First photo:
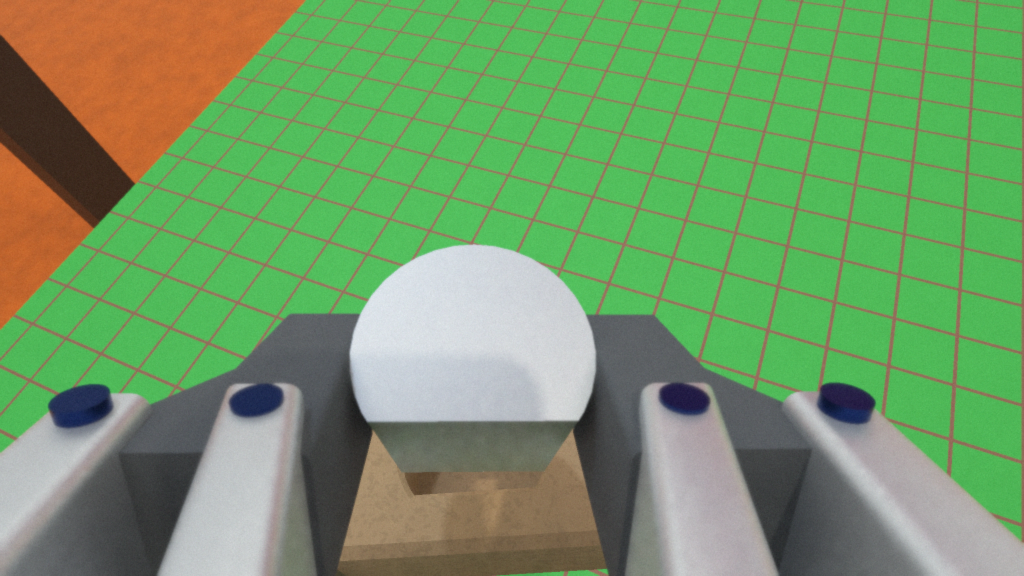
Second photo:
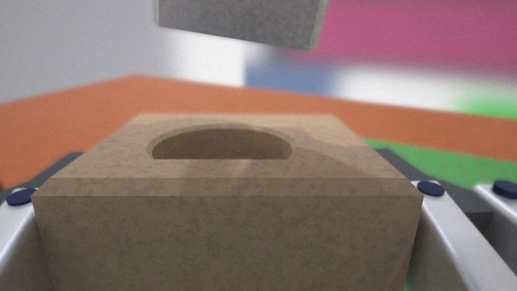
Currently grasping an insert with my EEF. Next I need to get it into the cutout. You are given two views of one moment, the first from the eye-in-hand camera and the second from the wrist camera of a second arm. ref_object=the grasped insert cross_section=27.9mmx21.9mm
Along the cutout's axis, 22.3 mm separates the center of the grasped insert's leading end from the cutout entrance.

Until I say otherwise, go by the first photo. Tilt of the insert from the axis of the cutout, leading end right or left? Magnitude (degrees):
Left, 4 deg

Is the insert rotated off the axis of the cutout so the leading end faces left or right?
Left

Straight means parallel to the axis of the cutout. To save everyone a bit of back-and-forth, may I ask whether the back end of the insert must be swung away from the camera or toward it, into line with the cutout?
Away

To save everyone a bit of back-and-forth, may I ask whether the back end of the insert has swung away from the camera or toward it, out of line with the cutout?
Toward

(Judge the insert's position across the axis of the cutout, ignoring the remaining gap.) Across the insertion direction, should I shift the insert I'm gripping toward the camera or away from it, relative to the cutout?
I should shift it away from the camera.

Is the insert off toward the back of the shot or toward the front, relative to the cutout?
Toward the front

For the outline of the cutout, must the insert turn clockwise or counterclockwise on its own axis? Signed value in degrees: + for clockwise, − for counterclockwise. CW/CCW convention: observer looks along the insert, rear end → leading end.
-1

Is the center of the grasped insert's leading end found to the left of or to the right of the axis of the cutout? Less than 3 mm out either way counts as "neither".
neither

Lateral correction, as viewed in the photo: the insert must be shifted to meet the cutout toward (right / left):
Left

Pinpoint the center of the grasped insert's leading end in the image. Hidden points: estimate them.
[473, 422]

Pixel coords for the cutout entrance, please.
[473, 446]

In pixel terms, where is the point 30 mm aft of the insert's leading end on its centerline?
[473, 364]

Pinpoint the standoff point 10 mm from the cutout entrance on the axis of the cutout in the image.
[465, 425]

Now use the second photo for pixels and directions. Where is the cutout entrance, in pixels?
[223, 142]

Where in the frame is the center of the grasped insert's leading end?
[237, 30]

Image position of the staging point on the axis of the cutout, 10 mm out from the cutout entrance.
[222, 95]

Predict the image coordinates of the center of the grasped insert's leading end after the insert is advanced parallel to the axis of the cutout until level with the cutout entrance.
[237, 150]

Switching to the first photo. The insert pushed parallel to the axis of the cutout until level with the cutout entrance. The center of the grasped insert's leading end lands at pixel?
[489, 469]
